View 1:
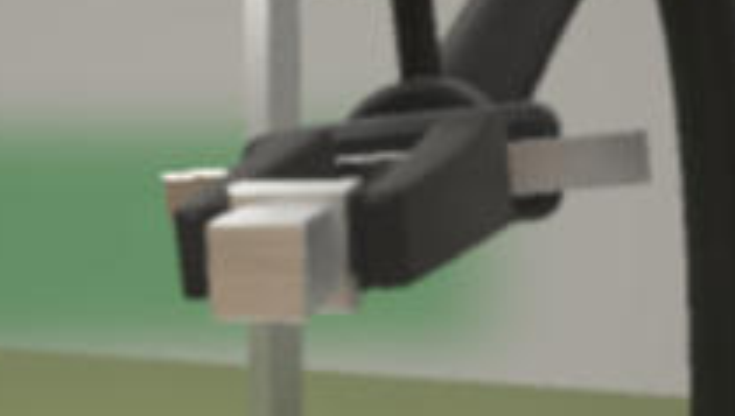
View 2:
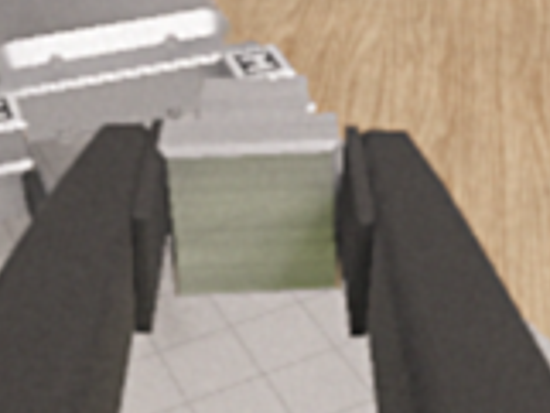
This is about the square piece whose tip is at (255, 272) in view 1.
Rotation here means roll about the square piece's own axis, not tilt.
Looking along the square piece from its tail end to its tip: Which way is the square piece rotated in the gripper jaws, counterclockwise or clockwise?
counterclockwise
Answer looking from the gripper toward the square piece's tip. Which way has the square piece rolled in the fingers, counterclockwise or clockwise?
counterclockwise
